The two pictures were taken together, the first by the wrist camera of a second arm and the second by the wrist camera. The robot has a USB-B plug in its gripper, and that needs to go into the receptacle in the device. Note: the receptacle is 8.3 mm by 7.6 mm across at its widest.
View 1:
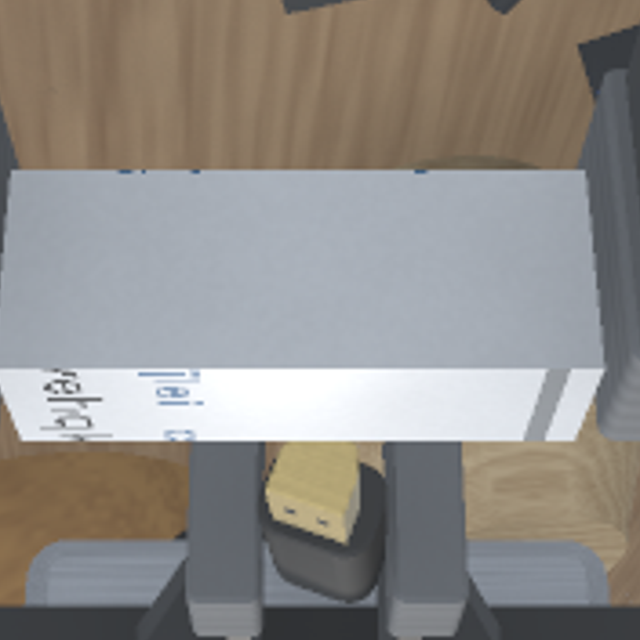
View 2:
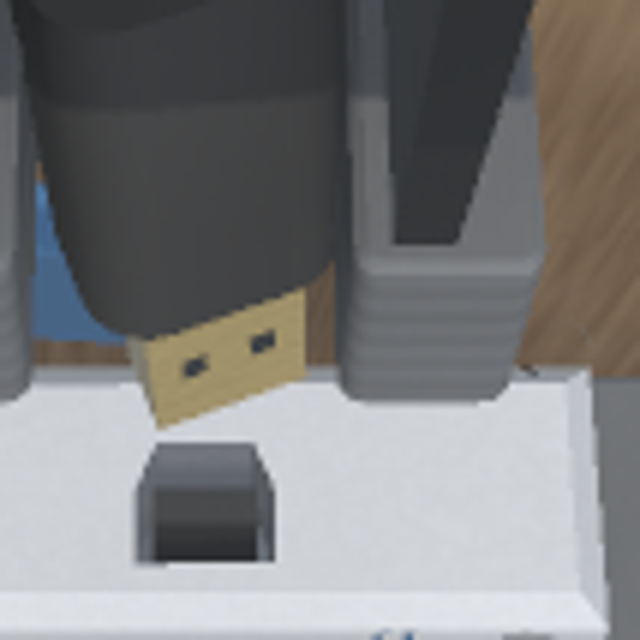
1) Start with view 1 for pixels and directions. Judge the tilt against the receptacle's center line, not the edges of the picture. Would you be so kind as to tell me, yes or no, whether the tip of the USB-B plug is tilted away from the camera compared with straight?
No

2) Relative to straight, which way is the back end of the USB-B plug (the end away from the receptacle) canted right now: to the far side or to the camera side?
Far side

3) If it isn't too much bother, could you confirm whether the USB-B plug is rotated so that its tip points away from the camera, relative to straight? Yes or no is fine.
No

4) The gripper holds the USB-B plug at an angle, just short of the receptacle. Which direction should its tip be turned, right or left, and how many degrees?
Right, 3 degrees

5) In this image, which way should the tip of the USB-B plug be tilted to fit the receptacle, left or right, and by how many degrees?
Right, 3 degrees

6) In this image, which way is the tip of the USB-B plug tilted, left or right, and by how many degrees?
Left, 3 degrees
